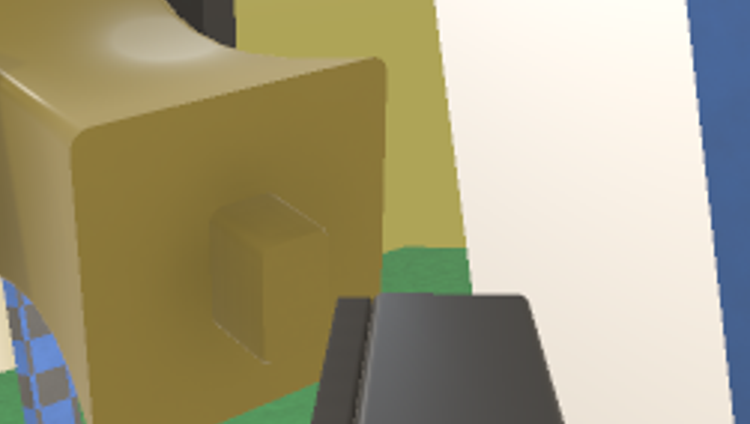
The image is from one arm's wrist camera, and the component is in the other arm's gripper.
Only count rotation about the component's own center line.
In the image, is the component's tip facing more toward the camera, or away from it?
Toward

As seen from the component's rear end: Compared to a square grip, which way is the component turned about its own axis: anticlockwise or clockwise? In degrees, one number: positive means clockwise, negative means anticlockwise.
+5
